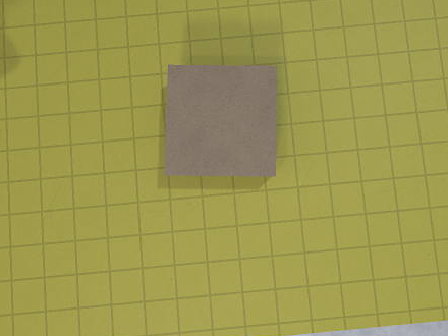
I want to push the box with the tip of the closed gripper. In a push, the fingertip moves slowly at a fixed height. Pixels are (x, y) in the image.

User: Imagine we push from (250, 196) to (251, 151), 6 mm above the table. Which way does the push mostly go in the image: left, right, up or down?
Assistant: up

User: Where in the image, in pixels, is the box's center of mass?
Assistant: (223, 123)

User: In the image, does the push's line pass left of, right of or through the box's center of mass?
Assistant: Right of it

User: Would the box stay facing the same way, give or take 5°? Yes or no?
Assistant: No
